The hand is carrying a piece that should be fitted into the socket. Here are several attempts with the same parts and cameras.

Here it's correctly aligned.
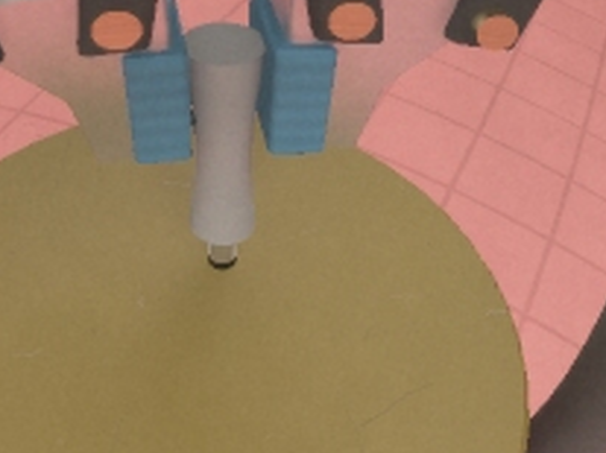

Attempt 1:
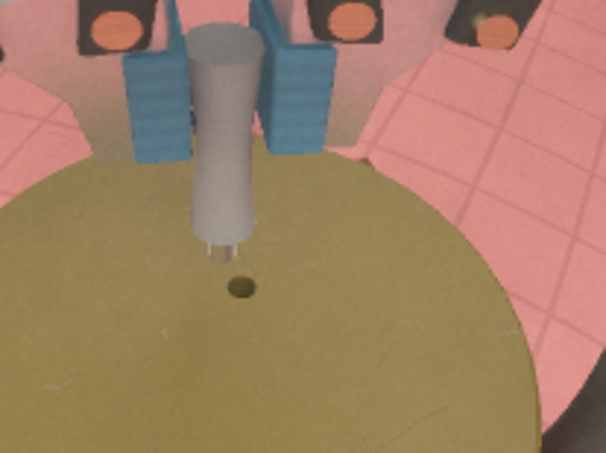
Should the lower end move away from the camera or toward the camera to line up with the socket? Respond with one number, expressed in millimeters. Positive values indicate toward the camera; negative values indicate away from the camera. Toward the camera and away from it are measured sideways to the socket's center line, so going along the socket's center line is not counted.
+2

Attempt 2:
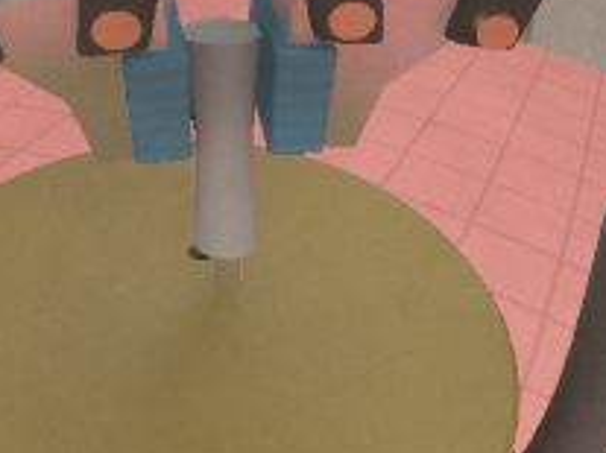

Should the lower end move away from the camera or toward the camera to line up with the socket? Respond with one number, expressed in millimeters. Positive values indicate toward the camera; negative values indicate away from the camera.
-9

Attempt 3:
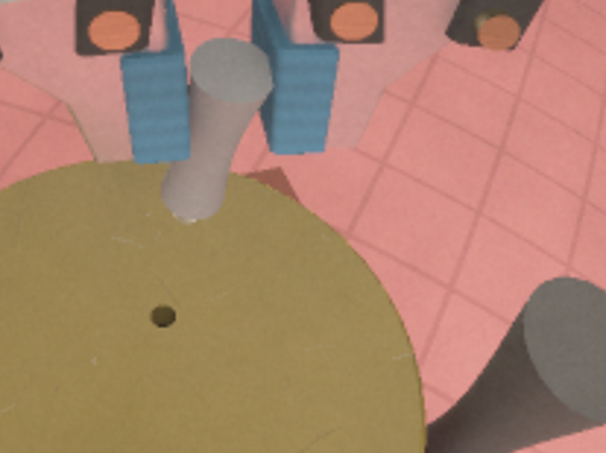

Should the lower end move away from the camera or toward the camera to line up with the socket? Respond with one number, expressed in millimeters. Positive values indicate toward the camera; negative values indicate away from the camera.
+8

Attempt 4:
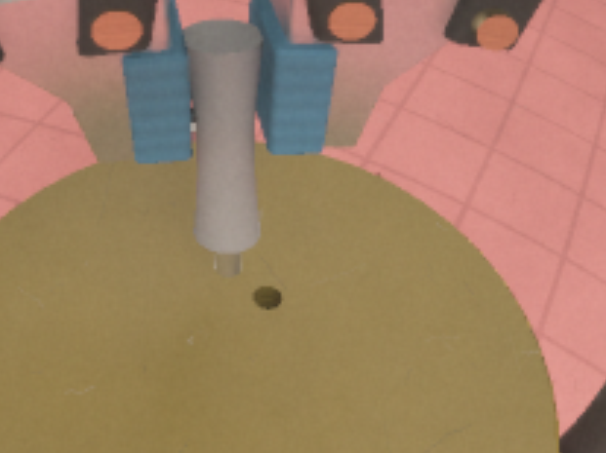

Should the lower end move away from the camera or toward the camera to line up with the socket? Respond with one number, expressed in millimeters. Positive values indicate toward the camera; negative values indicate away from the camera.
0

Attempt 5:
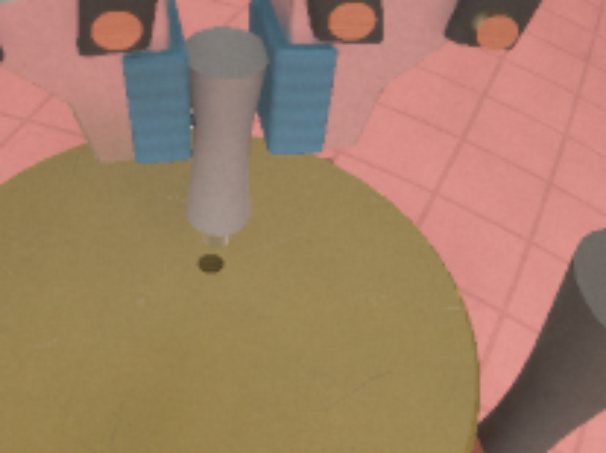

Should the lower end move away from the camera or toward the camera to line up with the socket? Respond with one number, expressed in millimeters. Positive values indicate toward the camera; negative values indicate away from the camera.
-6

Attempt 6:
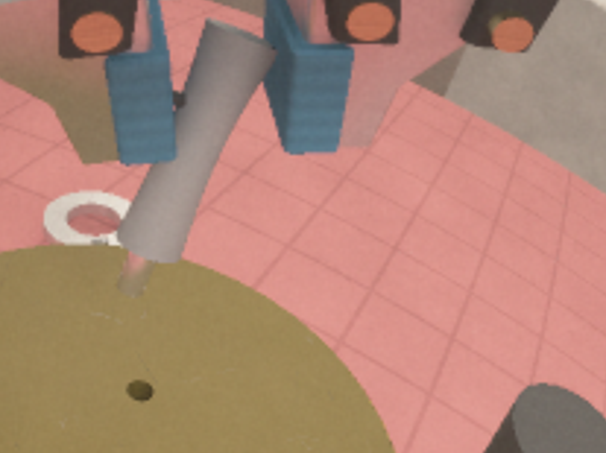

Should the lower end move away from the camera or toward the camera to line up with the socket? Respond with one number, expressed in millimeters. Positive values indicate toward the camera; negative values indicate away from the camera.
-1
